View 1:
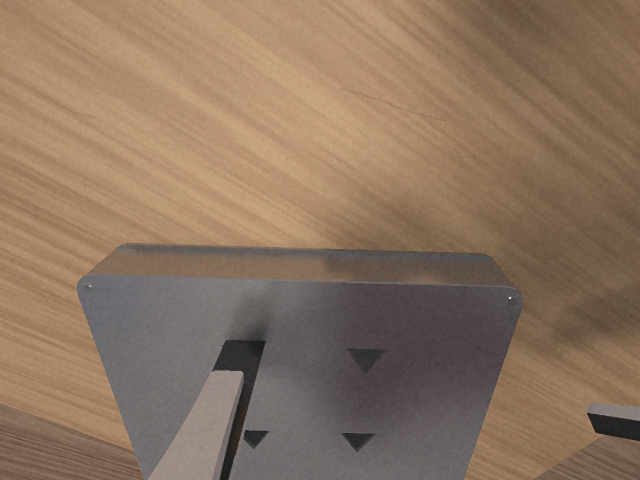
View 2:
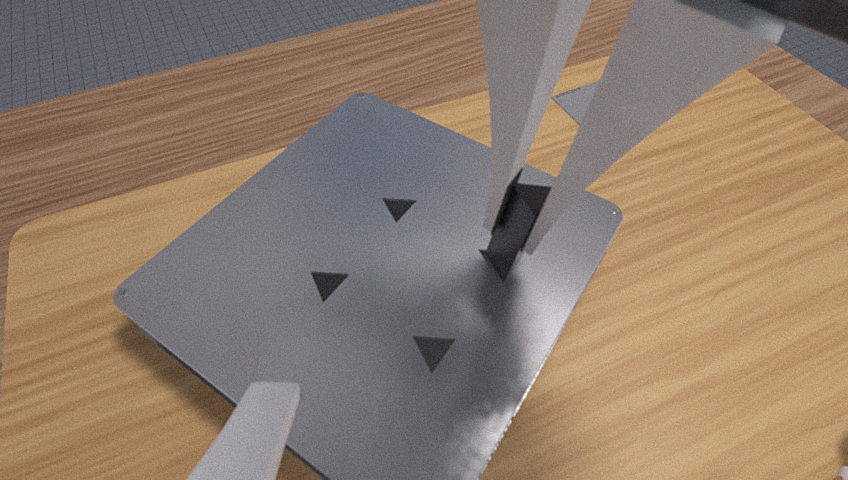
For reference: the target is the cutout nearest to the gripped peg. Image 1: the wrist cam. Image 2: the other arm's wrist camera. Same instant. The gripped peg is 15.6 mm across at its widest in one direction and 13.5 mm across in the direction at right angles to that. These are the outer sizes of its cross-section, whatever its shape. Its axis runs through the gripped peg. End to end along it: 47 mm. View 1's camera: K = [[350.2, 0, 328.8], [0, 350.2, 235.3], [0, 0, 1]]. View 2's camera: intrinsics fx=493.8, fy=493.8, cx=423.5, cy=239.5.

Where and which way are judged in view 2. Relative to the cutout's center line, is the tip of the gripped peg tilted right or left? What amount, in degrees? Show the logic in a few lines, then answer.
Tip at (503, 265)
30 mm back along its center line: (521, 224)
If it were straight, that would be at (514, 219)
The difference has a component of 7.6 px right
At about 2.76 px/mm, that's 7.6 / 2.76 = 2.8 mm
Its back end leans asin(2.8 / 30) = 5° that way, so its tip points left
So: Left, 5°
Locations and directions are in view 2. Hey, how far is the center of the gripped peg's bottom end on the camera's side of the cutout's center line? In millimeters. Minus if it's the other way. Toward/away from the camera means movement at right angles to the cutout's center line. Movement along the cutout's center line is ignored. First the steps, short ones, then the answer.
View 2: tip at (503, 265), cutout at (497, 259)
View 1: tip at (246, 349), cutout at (243, 354)
Let g be the gap along the axis, d the offset away from view 2's camera, and s the offset to the right in view 2
s ≈ 2.9 mm
In view 2 it looks -1.6 mm out along the axis: 0.58 g + 0.82 d - 0.01 s = -1.6
In view 1 it looks 0.5 mm across the axis (right is positive): -0.82 d - 0.58 s = 0.5
Solving: g = 1.1 mm, d = -2.7 mm
So: 2.7
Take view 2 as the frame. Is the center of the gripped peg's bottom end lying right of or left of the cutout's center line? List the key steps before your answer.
Tip at (503, 265), cutout at (497, 259)
Gap along the axis ≈ 1.1 mm
Pushed straight in, it lands at (503, 266)
Its miss has a component of 7.1 px right
Scale that way ≈ 2.4 px/mm
Offset = 7.1 / 2.4 = 3.0 mm
So: Right
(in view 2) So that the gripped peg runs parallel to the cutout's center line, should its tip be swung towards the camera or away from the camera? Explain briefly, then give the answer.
Tip at (503, 265)
30 mm back along its center line: (521, 224)
If it were straight, that would be at (514, 219)
The difference has a component of 2.4 px towards the camera
At about 2.08 px/mm, that's 2.4 / 2.08 = 1.2 mm
Its back end leans asin(1.2 / 30) = 2° that way, so its tip points away from the camera
So: Towards
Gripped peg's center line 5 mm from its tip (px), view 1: (243, 358)
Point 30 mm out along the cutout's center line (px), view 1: (222, 423)
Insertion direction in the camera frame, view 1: [0.01, -0.45, 0.89]
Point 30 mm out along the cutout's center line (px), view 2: (507, 214)
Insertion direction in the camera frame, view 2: [-0.01, 0.60, 0.80]
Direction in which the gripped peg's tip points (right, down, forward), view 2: [-0.08, 0.54, 0.84]
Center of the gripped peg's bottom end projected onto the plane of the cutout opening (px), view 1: (247, 347)
